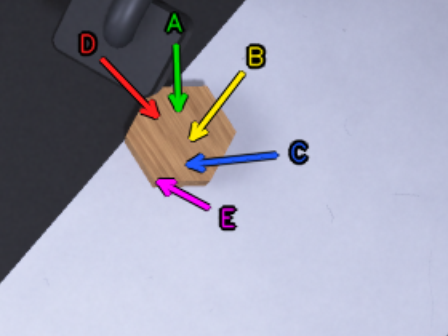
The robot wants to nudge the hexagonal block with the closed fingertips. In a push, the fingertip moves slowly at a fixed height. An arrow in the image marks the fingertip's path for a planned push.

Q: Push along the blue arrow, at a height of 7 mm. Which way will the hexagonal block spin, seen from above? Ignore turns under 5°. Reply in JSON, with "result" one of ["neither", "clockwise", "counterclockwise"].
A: {"result": "clockwise"}
